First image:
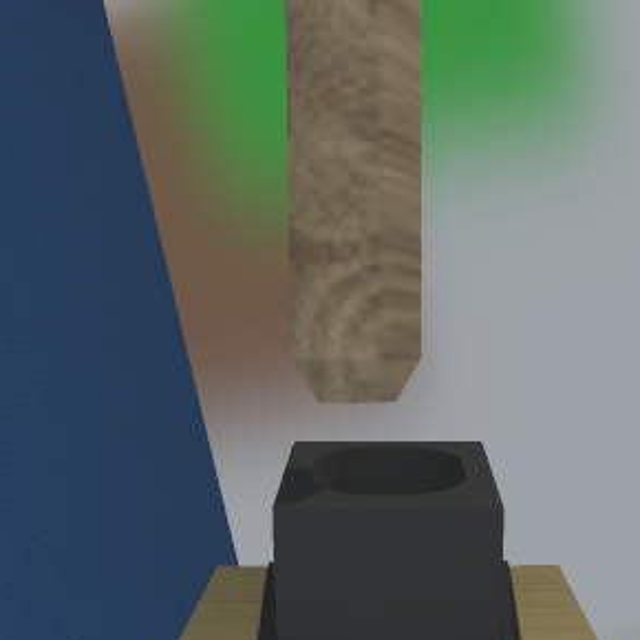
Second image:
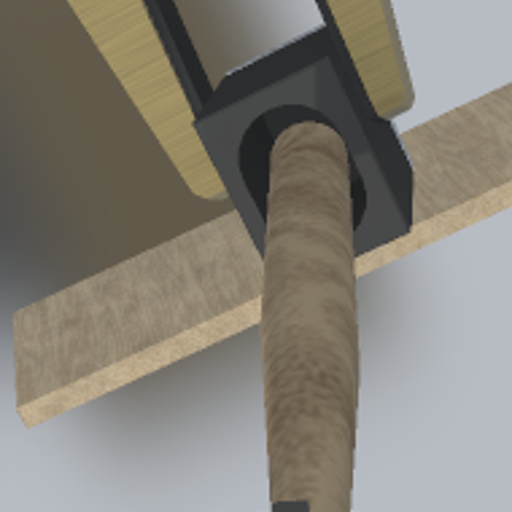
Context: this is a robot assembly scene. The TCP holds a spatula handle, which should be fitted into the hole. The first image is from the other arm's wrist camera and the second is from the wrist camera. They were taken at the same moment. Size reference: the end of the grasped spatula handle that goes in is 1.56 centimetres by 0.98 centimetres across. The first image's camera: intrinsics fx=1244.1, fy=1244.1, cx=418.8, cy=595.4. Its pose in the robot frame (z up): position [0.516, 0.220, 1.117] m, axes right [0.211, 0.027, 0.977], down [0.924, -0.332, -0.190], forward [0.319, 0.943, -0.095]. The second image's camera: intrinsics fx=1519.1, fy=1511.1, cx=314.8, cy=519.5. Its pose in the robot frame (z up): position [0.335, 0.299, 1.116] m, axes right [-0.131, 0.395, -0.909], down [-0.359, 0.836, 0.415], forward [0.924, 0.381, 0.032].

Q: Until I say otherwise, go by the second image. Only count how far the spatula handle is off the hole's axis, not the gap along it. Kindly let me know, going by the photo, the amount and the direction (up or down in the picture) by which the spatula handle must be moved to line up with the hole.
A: Down, 3 mm
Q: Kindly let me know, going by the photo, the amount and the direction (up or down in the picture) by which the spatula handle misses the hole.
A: Up, 3 mm
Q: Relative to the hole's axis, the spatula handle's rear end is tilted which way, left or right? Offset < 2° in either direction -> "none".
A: Right
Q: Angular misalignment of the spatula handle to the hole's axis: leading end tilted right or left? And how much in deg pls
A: Left, 3.9°
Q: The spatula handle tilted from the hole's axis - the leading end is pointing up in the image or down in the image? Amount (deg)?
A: Up, 7.9°
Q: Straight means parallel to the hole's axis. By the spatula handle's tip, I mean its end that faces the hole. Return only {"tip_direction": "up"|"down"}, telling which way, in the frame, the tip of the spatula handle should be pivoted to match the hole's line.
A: {"tip_direction": "down"}
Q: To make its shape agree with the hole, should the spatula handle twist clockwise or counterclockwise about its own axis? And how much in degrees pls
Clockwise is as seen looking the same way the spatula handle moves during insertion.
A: Counterclockwise, 21.7°
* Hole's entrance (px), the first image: (388, 468)
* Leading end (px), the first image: (357, 401)
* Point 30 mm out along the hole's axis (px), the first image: (386, 141)
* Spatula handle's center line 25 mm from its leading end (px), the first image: (355, 122)
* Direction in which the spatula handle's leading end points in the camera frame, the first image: [0.00, 0.98, 0.18]
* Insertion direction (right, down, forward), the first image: [0.00, 0.94, 0.33]
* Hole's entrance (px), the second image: (302, 179)
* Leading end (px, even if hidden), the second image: (311, 169)
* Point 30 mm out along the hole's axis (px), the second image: (283, 239)
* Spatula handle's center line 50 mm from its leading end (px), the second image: (310, 346)
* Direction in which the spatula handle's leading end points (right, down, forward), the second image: [0.00, -0.56, 0.83]
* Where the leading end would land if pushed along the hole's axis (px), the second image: (314, 157)
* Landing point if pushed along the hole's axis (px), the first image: (358, 473)
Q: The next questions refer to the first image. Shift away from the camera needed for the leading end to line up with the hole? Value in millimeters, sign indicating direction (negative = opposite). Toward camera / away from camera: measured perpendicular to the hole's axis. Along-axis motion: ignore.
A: 2
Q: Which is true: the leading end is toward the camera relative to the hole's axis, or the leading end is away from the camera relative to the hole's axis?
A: Toward
